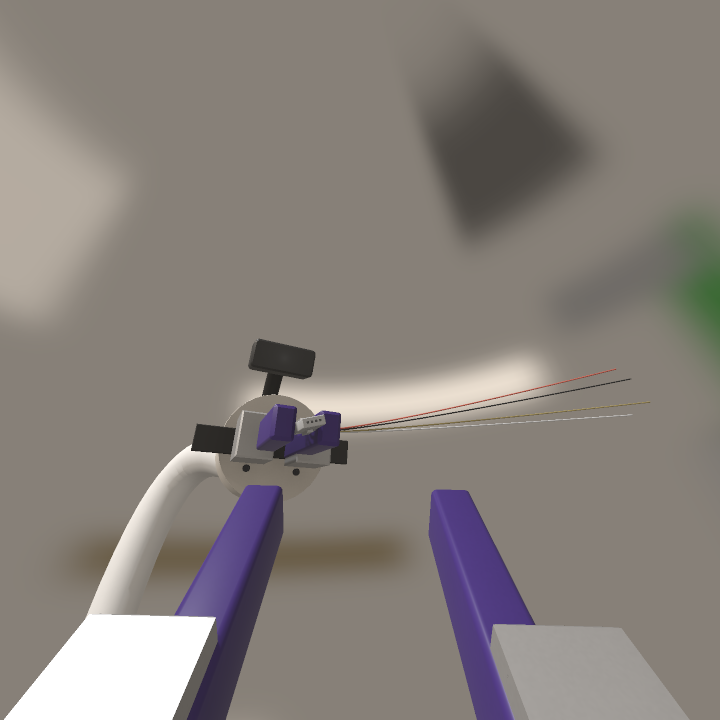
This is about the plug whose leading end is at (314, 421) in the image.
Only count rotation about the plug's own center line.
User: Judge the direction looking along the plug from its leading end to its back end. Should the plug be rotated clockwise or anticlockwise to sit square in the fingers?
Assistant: Clockwise
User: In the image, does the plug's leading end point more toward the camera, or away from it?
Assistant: Toward
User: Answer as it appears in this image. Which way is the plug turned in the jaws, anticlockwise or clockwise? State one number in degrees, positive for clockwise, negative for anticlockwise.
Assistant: -18
